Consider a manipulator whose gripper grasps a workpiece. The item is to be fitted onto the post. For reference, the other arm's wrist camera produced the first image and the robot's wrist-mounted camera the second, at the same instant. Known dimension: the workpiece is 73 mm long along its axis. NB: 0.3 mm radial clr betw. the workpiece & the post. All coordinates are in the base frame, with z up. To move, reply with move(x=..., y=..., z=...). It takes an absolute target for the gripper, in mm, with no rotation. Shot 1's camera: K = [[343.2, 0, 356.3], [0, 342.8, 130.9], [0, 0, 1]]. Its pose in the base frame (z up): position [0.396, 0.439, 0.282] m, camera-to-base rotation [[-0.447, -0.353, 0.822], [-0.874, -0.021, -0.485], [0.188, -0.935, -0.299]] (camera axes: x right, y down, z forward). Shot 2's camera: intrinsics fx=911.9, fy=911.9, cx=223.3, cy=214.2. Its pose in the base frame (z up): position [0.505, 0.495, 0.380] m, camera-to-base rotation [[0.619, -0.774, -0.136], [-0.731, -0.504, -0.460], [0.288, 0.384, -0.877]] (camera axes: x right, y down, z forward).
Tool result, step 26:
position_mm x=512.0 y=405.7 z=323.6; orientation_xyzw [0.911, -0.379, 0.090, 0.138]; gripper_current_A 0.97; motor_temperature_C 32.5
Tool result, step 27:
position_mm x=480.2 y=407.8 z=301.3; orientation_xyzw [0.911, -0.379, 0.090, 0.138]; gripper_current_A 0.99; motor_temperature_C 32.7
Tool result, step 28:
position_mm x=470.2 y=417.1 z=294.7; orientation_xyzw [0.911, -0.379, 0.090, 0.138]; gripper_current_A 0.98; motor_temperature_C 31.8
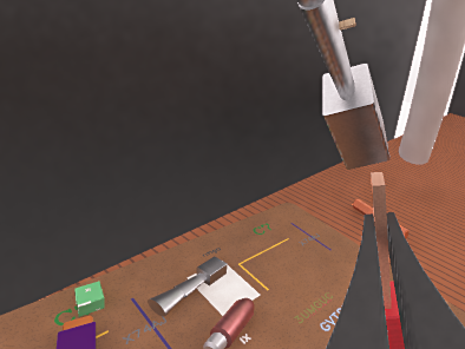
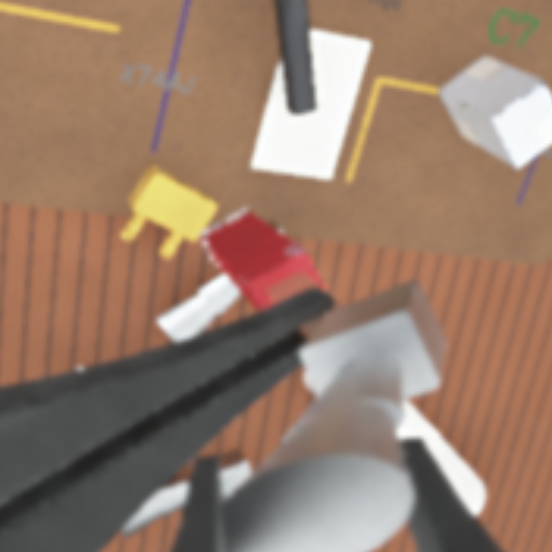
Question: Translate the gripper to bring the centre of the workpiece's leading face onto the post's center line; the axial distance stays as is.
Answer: move(x=463.9, y=417.1, z=295.5)

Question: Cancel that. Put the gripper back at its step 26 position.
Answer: move(x=512.0, y=405.7, z=323.6)
